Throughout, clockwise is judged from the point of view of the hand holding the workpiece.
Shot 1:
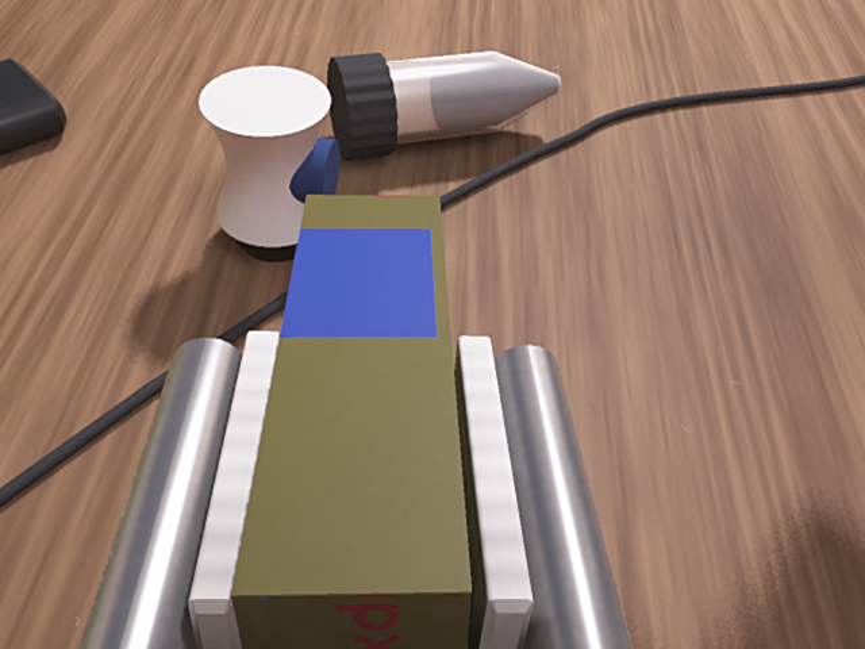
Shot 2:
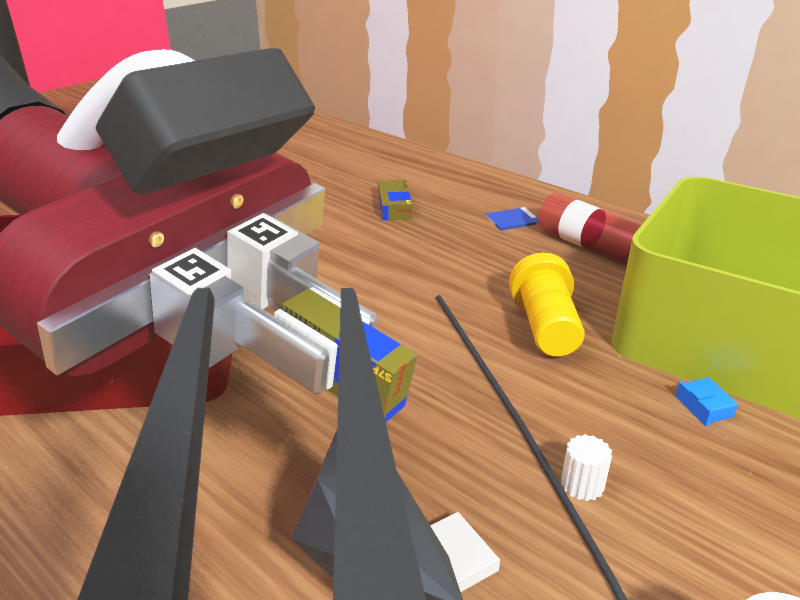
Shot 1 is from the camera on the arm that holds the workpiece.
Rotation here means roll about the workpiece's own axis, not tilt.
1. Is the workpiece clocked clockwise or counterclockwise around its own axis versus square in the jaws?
Counterclockwise
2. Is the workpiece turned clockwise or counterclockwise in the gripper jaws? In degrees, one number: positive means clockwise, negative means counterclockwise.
-3
